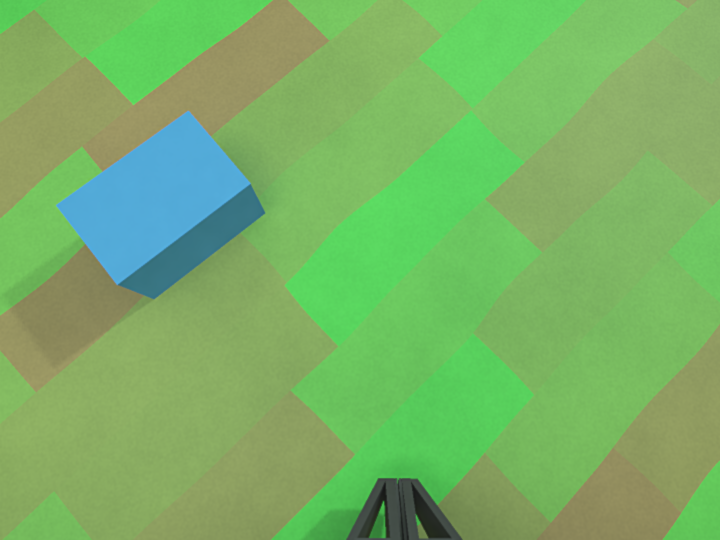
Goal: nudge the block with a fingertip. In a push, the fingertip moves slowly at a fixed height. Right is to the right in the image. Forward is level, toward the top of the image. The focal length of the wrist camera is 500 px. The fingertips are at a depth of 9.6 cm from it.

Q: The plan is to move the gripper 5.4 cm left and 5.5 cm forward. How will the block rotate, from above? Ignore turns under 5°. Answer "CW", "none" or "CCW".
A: CW
